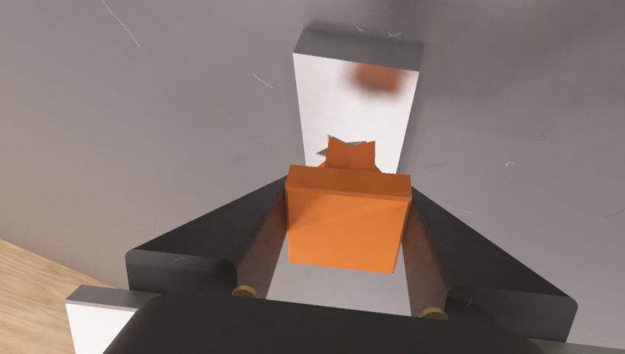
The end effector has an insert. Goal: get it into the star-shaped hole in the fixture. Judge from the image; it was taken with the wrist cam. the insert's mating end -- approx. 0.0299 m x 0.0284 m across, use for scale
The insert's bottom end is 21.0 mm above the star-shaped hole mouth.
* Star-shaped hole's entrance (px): [345, 153]
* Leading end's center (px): [350, 161]
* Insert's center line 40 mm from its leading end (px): [343, 234]
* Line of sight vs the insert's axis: 39 deg
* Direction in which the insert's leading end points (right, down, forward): [0.13, -0.66, 0.74]
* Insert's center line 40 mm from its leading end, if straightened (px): [326, 248]
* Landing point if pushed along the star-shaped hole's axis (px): [360, 124]
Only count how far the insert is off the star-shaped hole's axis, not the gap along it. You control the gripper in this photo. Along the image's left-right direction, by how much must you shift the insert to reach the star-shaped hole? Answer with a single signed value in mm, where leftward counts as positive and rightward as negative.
+3.0 mm
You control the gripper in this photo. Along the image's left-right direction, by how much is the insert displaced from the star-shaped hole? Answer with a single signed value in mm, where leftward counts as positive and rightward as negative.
-3.0 mm
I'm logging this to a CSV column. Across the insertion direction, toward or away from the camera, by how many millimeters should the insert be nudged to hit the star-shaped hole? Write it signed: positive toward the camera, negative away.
-25.4
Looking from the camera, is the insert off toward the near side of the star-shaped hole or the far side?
Near side
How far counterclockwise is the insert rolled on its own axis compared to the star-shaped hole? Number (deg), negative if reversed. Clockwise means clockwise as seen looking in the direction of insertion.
0
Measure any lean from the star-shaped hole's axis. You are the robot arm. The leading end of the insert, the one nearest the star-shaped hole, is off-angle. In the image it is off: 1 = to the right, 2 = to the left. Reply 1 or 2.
2
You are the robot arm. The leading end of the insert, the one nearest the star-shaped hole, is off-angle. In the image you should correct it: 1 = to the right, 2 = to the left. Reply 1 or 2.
1
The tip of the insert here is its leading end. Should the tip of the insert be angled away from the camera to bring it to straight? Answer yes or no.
no
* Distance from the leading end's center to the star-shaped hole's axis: 25.6 mm
